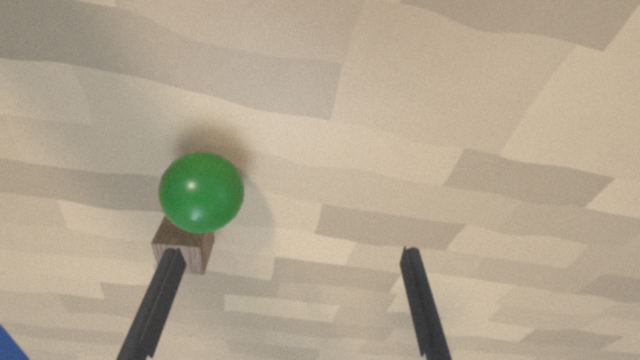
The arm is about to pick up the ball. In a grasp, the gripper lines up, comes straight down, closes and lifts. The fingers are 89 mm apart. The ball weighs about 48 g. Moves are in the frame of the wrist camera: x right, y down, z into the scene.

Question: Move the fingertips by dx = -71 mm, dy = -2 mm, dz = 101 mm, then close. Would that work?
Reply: No.

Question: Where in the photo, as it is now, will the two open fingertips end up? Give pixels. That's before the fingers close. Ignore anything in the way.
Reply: (142, 219) and (267, 219)

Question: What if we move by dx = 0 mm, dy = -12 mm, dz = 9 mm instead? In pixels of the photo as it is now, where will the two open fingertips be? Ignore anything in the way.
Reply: (191, 223) and (396, 223)

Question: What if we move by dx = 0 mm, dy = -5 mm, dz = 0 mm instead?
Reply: (183, 243) and (401, 242)

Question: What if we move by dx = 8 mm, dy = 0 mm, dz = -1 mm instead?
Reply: (202, 257) and (422, 256)

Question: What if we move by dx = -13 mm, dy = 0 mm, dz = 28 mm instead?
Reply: (179, 242) and (360, 242)

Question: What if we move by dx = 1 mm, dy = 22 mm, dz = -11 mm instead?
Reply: (174, 322) and (411, 320)

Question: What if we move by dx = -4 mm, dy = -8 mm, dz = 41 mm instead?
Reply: (207, 222) and (373, 222)

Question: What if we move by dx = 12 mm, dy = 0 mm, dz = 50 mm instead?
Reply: (242, 235) and (401, 235)
